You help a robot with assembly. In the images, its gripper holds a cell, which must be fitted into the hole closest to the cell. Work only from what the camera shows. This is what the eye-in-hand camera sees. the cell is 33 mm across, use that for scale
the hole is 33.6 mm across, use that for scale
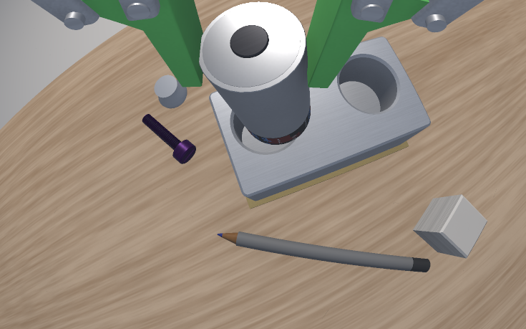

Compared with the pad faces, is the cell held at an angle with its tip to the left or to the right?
Right

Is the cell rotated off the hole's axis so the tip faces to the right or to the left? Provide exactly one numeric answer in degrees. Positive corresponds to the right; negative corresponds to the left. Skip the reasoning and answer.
6

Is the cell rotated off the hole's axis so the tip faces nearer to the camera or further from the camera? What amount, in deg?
Nearer, 1 degree

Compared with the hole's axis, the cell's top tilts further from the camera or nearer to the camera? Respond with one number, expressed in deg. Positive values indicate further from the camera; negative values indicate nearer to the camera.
1

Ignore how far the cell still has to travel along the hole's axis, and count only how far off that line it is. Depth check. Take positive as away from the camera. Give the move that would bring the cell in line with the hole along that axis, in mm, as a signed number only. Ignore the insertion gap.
-1

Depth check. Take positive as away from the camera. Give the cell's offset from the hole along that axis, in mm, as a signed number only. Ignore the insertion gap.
+1
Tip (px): [276, 112]
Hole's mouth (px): [265, 119]
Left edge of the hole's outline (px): [233, 123]
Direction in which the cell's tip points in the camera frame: [0.22, 0.16, 0.96]
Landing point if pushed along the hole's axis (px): [276, 116]
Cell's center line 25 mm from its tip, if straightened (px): [275, 91]
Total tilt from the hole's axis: 6 degrees
